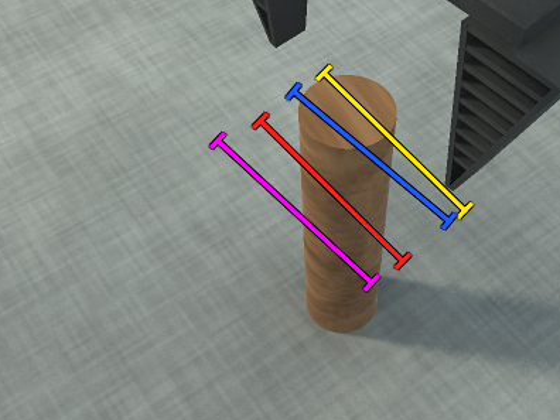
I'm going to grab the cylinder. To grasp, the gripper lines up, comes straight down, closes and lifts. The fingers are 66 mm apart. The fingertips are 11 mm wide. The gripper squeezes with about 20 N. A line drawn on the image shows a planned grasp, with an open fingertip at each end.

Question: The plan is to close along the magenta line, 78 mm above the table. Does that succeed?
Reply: No.
